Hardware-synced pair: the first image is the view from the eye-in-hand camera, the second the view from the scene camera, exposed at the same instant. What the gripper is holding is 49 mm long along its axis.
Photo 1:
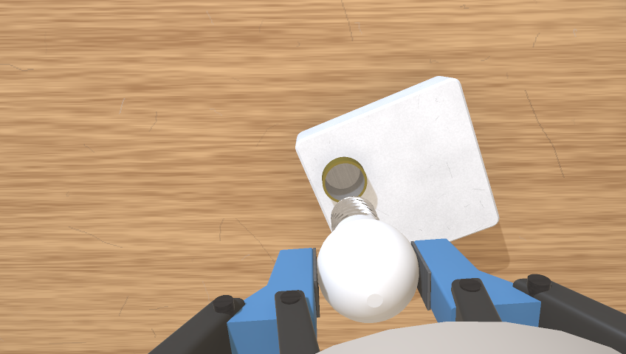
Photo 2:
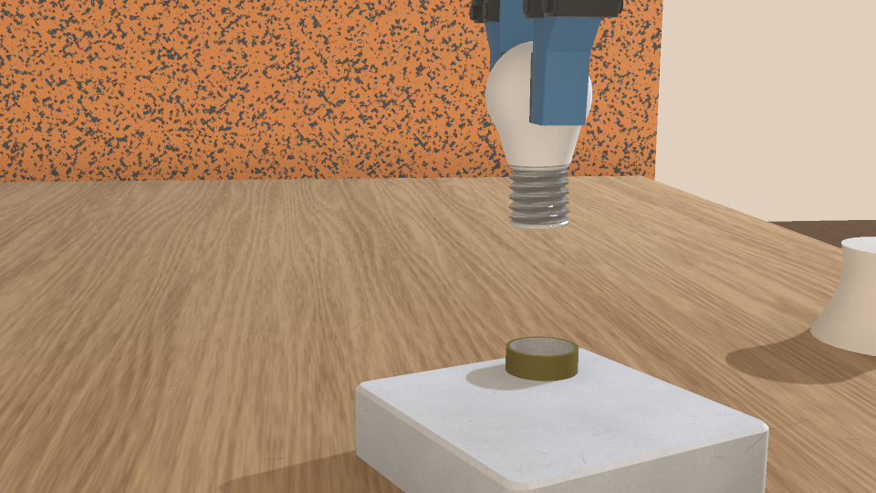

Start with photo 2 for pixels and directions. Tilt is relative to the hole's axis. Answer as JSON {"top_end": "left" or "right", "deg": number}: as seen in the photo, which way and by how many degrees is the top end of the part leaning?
{"top_end": "left", "deg": 2}
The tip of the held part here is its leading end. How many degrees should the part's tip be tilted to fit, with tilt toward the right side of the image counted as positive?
-2°
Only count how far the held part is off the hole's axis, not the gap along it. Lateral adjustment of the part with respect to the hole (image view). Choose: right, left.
Right
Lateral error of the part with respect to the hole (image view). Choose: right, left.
Left
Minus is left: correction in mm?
1.7 mm
